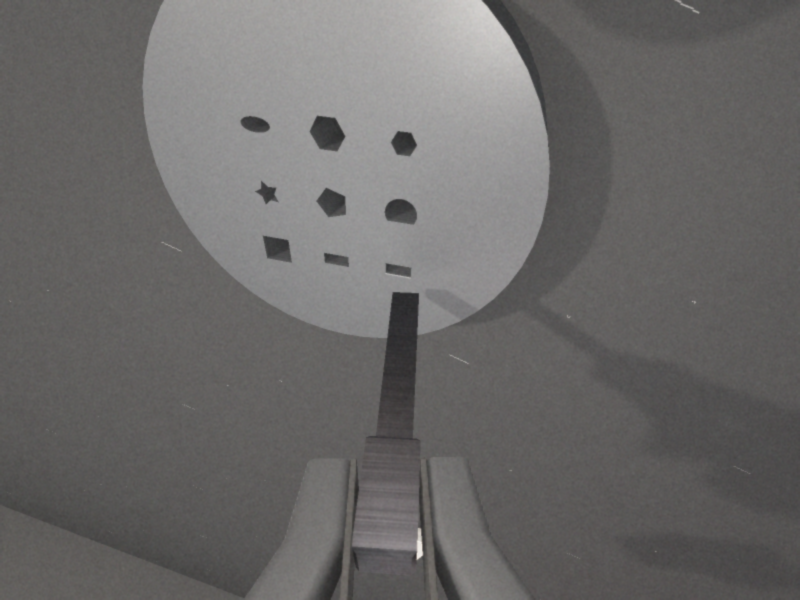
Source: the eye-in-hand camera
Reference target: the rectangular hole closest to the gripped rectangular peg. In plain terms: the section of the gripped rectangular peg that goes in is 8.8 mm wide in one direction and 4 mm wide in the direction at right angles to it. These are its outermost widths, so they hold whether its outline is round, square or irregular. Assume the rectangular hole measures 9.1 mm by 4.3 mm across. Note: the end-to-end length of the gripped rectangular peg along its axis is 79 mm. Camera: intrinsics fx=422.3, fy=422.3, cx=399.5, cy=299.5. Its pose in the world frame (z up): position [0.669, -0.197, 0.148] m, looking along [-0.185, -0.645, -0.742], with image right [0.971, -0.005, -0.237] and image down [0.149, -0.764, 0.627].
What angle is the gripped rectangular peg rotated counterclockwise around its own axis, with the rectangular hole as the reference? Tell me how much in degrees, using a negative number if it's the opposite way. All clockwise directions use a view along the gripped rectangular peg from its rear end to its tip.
2
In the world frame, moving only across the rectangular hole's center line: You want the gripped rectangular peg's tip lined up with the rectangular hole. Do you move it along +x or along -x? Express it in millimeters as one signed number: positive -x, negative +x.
5
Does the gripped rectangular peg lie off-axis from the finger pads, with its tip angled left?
No
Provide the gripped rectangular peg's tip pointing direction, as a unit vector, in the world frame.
[-0.18, 0.03, -0.98]
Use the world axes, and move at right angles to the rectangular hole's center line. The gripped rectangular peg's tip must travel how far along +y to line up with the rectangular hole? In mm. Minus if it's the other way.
2
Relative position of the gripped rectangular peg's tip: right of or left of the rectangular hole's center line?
Right
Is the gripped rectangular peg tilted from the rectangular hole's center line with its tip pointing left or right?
Left
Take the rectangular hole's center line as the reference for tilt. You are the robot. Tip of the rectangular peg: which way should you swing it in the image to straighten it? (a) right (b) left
a
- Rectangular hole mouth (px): [398, 270]
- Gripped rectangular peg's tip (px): [405, 296]
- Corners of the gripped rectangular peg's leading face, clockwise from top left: [392, 291], [419, 292], [418, 301], [392, 300]
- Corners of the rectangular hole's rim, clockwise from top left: [385, 263], [411, 268], [410, 277], [385, 273]
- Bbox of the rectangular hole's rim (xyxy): [385, 263, 411, 277]
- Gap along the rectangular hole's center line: 11 mm
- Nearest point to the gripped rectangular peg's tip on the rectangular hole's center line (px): [390, 290]
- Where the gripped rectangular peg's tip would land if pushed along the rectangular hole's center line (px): [412, 277]
